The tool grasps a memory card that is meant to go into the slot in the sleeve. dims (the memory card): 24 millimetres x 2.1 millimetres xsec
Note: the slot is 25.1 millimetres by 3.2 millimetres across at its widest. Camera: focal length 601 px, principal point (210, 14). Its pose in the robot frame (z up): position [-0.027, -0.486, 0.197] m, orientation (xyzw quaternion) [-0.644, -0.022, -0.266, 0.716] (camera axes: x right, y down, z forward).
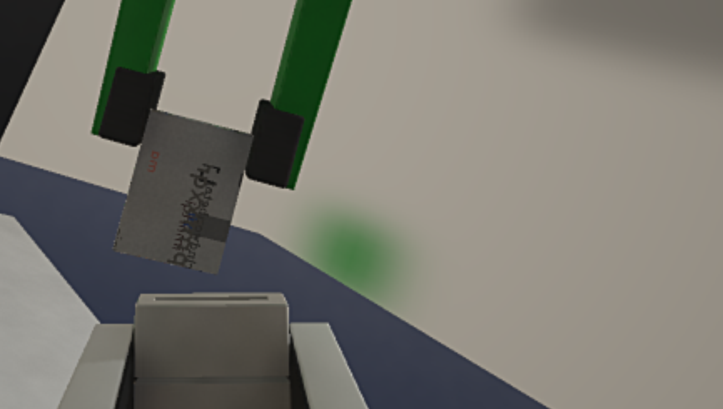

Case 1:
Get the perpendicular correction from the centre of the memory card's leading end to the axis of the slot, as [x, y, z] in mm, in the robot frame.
[9.1, -3.0, 3.9]

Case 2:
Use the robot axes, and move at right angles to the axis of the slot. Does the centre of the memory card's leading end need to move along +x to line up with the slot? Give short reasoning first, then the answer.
Move right ≈ 10.3 mm, along [0.87, -0.32, 0.38]
Move to the far side ≈ 0.3 mm, along [0.36, 0.93, -0.05]
x: 10.3 × 0.87 + 0.3 × 0.36 = 9.1 mm
=> Yes

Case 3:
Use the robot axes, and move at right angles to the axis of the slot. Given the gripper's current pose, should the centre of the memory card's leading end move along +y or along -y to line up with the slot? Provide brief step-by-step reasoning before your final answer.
Move right ≈ 10.3 mm, along [0.87, -0.32, 0.38]
Move to the far side ≈ 0.3 mm, along [0.36, 0.93, -0.05]
y: 10.3 × -0.32 + 0.3 × 0.93 = -3.0 mm
=> -y

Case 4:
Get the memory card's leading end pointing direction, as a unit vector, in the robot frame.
[0.16, 0.08, -0.98]

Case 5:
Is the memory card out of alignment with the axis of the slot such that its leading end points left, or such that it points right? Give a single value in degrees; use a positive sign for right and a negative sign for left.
-15

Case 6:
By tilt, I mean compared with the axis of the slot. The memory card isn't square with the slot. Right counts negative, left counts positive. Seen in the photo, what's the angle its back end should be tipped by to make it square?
15°

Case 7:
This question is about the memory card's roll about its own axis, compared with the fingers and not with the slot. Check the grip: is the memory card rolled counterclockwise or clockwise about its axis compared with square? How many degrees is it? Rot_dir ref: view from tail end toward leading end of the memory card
Counterclockwise, 8°

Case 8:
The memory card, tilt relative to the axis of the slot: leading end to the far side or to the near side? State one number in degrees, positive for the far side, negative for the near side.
11

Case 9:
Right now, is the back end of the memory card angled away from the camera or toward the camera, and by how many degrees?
Toward the camera, 11 degrees

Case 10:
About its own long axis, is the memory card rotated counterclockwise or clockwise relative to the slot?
Counterclockwise

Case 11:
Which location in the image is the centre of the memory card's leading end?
(165, 261)

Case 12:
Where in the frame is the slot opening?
(211, 298)

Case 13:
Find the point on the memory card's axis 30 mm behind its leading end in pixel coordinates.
(200, 130)

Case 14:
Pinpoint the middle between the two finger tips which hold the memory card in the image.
(194, 154)

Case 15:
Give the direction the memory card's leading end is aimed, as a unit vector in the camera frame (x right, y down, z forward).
[-0.26, 0.97, -0.04]

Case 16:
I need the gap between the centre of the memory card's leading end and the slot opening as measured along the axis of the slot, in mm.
7.9 mm

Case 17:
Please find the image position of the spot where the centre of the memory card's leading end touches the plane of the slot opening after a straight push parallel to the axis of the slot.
(164, 299)

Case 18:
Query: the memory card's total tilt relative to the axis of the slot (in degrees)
18°
